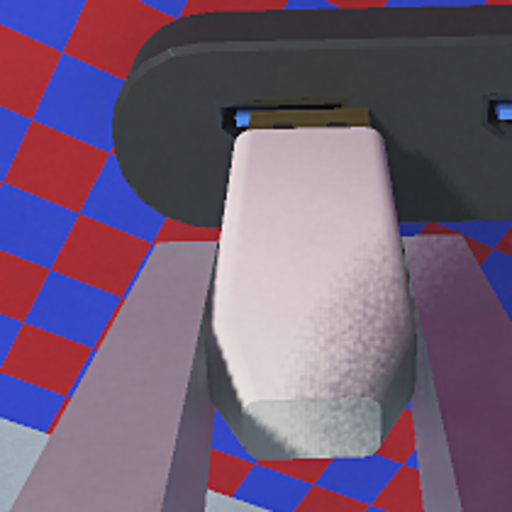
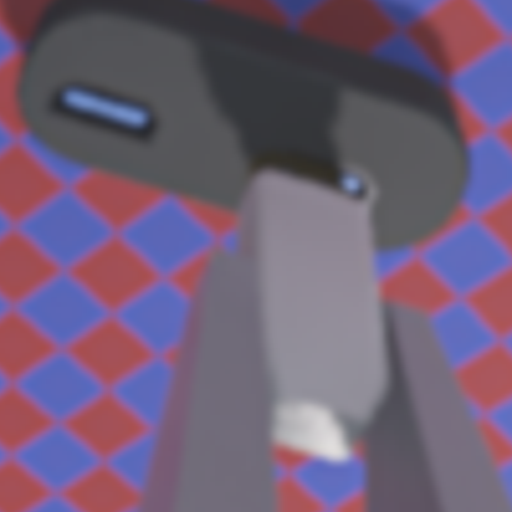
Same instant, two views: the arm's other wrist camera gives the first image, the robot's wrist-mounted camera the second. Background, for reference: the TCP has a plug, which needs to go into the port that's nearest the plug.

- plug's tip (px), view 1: [309, 125]
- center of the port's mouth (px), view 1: [282, 123]
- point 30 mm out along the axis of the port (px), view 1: [273, 286]
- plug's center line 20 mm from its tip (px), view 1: [310, 222]
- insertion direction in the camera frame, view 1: [-0.03, -0.42, 0.91]
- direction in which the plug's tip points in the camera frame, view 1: [-0.03, -0.42, 0.91]
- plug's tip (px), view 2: [300, 171]
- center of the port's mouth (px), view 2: [321, 178]
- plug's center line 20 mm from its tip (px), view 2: [305, 266]
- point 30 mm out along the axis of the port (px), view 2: [333, 332]
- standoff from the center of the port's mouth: 0 mm
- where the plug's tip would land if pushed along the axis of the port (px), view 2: [300, 170]
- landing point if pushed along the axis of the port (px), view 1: [309, 124]
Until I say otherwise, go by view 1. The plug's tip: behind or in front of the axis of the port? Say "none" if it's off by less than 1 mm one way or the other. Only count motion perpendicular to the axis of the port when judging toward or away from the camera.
none
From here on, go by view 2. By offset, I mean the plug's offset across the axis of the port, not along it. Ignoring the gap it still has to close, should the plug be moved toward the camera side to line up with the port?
No
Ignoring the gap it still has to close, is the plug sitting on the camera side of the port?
Yes
